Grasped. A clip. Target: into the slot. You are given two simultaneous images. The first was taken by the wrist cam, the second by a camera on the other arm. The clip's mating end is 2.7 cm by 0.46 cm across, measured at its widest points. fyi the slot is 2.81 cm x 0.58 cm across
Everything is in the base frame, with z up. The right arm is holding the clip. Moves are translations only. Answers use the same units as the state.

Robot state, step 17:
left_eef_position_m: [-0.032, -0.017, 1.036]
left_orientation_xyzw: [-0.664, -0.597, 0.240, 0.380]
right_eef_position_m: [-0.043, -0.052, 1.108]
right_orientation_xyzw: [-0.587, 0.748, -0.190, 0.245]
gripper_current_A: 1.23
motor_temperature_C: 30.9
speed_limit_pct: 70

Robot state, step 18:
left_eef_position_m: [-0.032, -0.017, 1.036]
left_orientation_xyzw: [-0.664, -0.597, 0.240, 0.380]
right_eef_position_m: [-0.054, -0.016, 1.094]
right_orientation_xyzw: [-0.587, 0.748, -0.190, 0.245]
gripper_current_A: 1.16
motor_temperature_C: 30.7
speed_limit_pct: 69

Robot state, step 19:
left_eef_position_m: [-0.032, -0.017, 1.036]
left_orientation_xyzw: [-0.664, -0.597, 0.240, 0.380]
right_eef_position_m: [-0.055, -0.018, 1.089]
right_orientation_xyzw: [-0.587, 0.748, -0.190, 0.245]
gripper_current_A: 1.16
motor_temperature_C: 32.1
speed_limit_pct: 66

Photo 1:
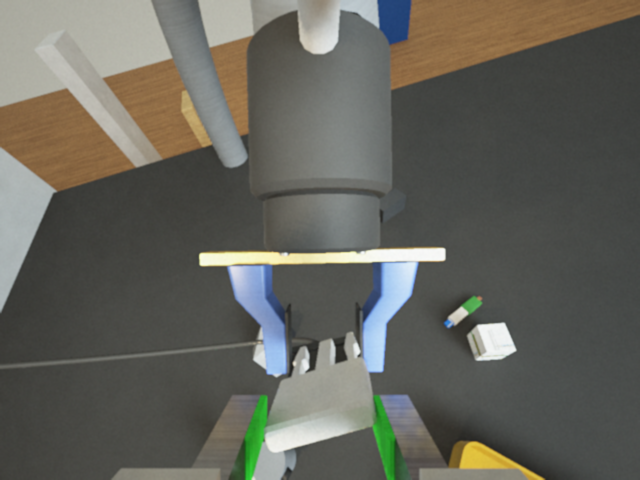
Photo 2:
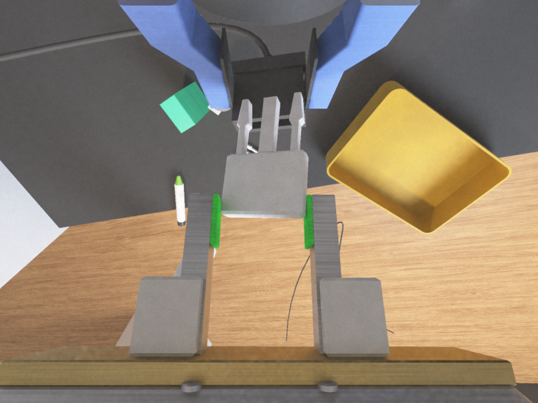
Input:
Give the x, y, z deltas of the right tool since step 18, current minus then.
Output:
[-0.001, -0.002, -0.005]
